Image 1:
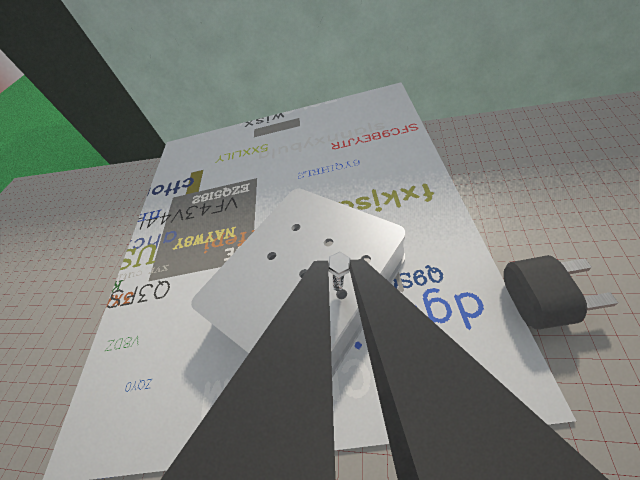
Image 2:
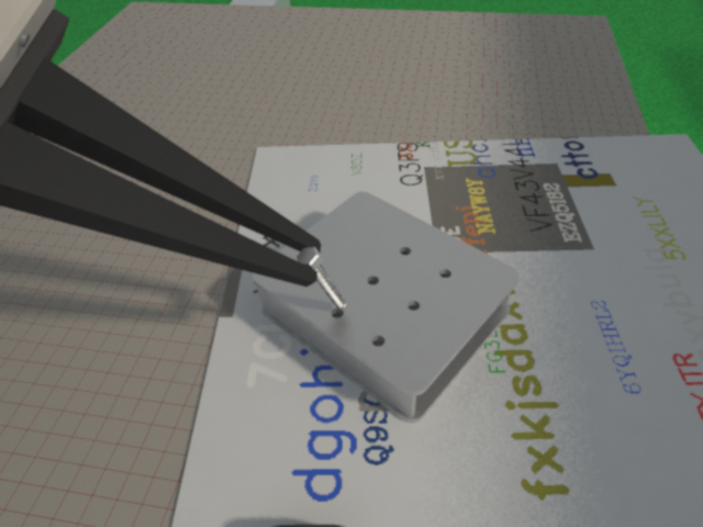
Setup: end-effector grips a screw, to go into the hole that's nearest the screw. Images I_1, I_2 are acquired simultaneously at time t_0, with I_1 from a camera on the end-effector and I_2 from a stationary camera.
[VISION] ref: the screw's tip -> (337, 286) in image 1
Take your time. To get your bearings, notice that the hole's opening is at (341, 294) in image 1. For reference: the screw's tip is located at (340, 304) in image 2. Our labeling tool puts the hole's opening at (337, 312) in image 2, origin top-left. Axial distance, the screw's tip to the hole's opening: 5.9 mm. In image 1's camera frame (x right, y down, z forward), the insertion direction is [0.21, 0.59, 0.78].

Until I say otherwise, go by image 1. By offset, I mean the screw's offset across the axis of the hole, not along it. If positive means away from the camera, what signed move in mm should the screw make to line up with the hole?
-2.3 mm

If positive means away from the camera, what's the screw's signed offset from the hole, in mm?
+2.3 mm

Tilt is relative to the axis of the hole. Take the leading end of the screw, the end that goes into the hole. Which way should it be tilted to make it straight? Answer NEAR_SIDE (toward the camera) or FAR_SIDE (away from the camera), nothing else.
NEAR_SIDE

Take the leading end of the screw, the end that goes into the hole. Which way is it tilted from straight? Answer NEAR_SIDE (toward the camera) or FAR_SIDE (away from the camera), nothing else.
FAR_SIDE

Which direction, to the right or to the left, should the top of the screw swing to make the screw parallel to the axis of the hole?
Left

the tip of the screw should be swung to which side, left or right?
right
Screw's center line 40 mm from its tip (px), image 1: (339, 265)
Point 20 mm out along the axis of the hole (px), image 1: (335, 276)
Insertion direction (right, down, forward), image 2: [0.04, 0.68, 0.74]
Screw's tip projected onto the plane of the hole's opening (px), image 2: (341, 311)
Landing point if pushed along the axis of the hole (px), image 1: (339, 291)
